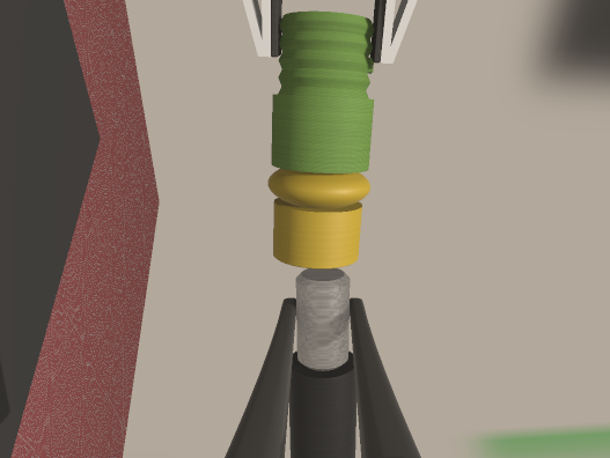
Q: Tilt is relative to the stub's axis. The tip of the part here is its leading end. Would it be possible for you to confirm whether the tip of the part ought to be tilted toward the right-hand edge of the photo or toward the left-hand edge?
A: It ought to be tilted toward the right-hand edge.
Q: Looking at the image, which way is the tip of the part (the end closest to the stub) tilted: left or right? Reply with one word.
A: left
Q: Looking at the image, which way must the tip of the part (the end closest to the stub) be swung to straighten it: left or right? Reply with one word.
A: right
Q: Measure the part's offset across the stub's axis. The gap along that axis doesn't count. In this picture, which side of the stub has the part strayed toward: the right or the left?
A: It has strayed toward the left.
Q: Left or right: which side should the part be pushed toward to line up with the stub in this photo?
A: right
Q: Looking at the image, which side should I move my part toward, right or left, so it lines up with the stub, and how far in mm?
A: Right, 3 mm
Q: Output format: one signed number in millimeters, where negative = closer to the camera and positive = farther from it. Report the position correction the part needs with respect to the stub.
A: -4
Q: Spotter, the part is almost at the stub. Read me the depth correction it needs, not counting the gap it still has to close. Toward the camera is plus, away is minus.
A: +4 mm
